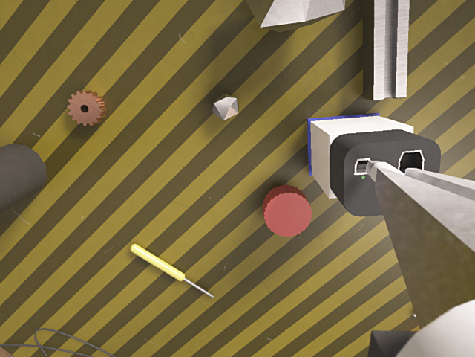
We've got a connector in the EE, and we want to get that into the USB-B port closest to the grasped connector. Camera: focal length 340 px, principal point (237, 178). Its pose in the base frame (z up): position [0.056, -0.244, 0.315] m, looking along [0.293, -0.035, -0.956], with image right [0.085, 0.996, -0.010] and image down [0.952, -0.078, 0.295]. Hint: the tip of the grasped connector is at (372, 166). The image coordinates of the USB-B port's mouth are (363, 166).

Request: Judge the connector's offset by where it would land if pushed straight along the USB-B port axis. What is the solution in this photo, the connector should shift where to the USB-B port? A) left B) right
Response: A

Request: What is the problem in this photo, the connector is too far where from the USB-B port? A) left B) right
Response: B

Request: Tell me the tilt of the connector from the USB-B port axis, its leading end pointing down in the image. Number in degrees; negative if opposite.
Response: 0

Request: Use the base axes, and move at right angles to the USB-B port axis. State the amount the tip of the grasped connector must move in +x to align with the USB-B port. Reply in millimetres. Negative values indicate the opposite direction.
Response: 2

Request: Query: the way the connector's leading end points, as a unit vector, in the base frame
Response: [0.00, 0.00, -1.00]

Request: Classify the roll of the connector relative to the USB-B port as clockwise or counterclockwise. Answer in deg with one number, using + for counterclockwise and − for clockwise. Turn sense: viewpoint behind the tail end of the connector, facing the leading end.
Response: -5

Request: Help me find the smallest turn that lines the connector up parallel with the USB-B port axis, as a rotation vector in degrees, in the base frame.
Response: [0, 0, 0]

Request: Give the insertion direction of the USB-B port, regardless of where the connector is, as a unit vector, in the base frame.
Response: [0.00, 0.00, -1.00]

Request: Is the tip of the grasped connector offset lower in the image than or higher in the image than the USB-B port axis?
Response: Higher

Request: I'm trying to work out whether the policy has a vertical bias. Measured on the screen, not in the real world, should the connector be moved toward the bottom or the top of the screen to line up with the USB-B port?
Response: Bottom
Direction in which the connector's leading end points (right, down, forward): [0.01, -0.29, 0.96]
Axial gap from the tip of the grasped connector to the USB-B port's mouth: 7 mm
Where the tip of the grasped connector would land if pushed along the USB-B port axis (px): (368, 163)
